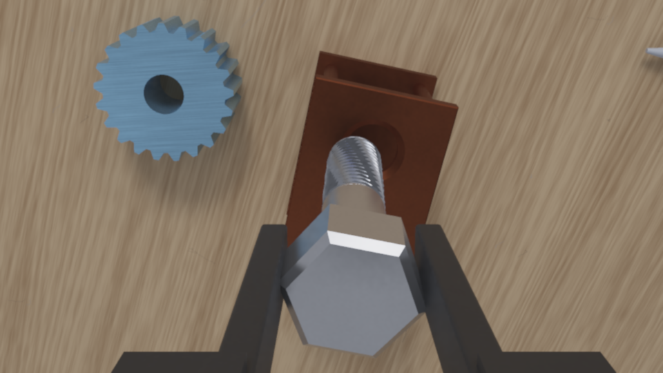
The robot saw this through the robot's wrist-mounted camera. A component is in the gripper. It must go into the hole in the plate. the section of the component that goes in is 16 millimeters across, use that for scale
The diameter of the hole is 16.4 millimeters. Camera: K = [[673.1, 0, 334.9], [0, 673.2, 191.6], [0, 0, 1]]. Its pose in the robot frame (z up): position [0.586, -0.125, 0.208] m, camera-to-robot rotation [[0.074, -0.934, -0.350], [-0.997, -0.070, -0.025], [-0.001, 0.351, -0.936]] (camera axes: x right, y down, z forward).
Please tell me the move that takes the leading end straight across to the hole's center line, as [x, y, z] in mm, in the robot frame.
[0.6, -5.7, 0.0]

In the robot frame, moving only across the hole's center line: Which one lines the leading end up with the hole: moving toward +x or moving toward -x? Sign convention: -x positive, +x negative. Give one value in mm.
-0.6

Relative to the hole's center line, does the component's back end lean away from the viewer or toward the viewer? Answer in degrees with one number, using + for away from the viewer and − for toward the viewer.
0.8

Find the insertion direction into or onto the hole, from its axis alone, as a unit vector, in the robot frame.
[0.00, 0.00, -1.00]
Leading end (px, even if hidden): [354, 160]
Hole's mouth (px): [372, 151]
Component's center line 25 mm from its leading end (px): [353, 191]
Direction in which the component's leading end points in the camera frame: [0.03, -0.37, 0.93]
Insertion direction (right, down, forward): [0.00, -0.35, 0.94]
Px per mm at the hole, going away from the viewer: 3.1
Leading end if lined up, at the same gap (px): [373, 160]
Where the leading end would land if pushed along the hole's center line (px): [353, 152]
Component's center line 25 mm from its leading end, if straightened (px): [356, 190]
